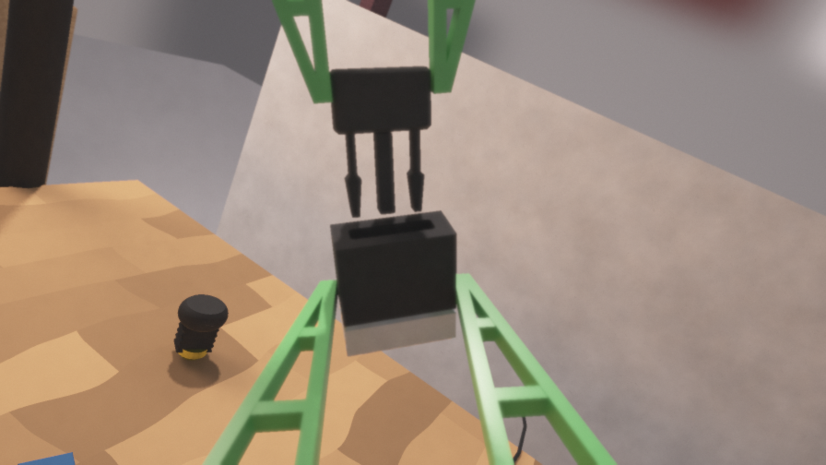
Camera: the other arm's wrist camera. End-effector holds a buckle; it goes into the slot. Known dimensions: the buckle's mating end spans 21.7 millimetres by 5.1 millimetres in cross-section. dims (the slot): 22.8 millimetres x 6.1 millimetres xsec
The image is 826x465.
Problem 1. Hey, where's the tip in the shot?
(386, 211)
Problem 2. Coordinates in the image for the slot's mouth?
(391, 229)
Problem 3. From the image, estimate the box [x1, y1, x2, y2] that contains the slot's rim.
[347, 218, 436, 240]
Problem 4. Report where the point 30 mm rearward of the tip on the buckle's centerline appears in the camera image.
(381, 102)
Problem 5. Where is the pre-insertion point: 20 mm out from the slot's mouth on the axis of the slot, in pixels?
(387, 157)
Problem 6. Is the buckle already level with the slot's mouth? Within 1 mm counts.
yes
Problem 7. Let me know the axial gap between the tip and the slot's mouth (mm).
1 mm
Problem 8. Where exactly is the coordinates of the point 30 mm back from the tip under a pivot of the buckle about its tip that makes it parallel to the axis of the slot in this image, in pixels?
(379, 104)
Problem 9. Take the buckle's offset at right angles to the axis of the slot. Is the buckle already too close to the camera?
No
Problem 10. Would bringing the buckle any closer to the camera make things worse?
No
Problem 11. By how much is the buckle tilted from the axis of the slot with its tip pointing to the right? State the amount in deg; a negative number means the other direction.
-0.8
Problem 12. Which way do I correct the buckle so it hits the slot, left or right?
right
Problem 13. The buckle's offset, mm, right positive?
-1 mm
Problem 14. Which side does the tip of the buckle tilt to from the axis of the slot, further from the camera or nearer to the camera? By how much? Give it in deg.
nearer, 7.1°
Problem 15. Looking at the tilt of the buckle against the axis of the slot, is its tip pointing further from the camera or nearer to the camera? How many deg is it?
nearer, 7.1°
